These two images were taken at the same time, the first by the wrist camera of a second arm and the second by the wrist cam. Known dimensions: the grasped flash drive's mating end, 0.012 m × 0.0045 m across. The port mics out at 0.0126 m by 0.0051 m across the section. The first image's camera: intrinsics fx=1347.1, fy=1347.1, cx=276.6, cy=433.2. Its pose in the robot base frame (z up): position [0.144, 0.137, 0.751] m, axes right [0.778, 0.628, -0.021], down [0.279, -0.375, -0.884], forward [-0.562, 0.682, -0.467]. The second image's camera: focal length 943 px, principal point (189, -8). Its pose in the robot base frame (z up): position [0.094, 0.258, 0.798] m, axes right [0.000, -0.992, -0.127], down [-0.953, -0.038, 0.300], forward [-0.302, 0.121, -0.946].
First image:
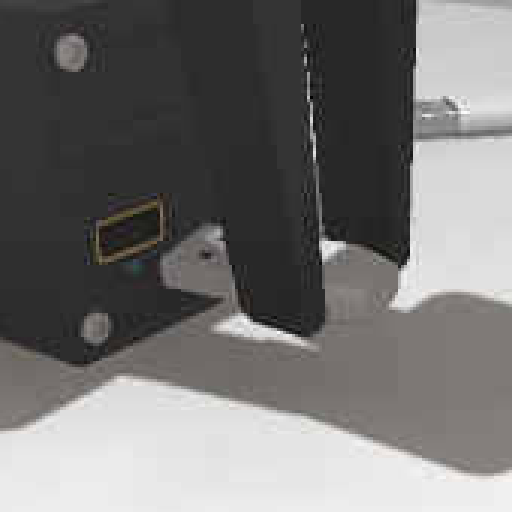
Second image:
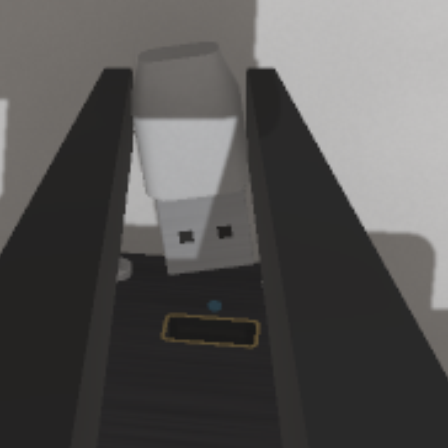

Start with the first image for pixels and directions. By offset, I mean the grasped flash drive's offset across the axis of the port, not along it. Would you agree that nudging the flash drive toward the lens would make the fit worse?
No
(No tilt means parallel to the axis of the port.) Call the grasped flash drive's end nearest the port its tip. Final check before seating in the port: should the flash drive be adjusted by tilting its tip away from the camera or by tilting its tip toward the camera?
It should be adjusted by tilting its tip 7° away from the camera.
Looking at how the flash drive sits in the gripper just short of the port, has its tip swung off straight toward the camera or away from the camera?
Its tip has swung 7° toward the camera.
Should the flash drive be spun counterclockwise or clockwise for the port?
Clockwise
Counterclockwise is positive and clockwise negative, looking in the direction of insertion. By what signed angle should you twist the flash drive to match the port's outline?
-7°
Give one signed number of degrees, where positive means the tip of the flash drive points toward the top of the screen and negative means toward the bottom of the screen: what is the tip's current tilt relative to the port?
-4
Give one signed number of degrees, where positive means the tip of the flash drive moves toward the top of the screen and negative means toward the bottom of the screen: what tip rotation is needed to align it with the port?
4
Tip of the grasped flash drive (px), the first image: (184, 254)
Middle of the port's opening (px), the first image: (130, 231)
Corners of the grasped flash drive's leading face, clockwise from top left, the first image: (158, 258), (204, 222), (208, 250), (162, 287)
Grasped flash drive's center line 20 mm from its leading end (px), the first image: (306, 278)
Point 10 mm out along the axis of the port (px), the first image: (180, 245)
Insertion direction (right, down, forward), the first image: [-0.78, -0.28, 0.56]
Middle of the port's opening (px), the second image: (210, 330)
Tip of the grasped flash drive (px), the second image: (211, 261)
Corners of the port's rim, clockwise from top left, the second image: (169, 315), (256, 322), (254, 345), (164, 338)
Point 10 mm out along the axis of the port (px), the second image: (211, 269)
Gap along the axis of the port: 10.4 mm
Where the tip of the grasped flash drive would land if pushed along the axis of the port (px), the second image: (210, 324)
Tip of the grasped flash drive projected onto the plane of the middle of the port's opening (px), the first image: (131, 239)
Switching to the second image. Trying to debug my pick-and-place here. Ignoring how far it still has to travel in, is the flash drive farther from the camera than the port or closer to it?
Farther
